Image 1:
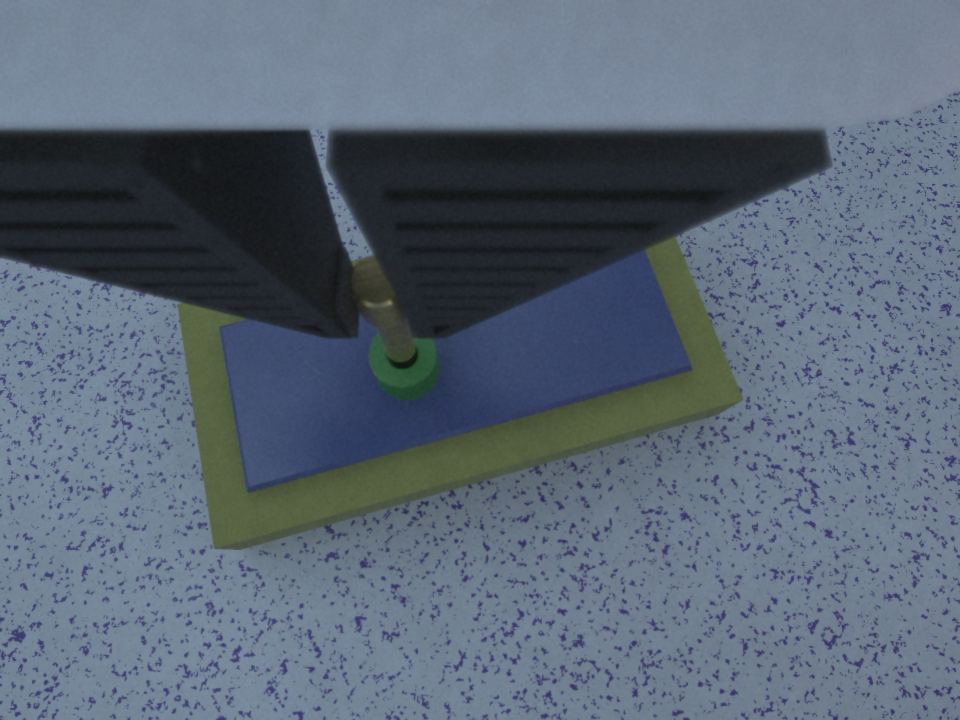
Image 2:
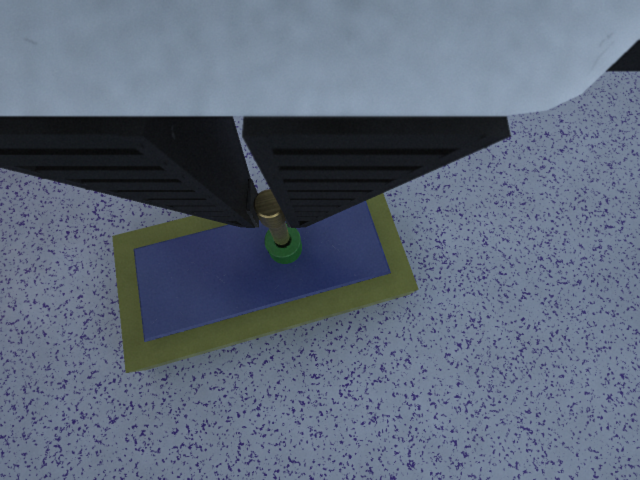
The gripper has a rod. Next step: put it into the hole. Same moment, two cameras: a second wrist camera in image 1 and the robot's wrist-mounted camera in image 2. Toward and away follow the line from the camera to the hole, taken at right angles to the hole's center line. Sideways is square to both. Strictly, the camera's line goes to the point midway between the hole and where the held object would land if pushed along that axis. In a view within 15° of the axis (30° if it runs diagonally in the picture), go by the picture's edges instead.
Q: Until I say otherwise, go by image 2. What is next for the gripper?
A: It's lined up and straight, so guide it straight in.
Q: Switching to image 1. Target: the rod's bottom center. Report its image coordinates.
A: (400, 347)
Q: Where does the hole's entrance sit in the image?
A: (402, 353)
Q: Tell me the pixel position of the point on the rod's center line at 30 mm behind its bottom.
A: (380, 287)
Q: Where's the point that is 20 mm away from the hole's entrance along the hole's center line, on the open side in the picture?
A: (390, 319)
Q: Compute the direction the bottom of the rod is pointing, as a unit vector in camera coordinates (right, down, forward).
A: [0.00, 0.30, 0.95]
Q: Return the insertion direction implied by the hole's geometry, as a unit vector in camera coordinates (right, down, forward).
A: [0.00, 0.30, 0.95]
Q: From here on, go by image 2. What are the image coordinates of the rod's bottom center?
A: (281, 237)
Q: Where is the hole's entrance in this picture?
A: (282, 239)
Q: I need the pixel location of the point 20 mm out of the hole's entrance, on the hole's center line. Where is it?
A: (276, 221)
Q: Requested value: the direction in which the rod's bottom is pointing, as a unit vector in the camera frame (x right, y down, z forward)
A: [0.00, 0.30, 0.96]
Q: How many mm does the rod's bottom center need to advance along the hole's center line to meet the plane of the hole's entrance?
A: 3.6 mm
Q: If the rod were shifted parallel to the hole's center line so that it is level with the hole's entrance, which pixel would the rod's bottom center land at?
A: (282, 239)
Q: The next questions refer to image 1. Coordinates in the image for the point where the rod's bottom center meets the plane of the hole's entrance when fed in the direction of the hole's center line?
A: (402, 353)
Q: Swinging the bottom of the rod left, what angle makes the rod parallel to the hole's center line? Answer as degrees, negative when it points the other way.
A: -0.1
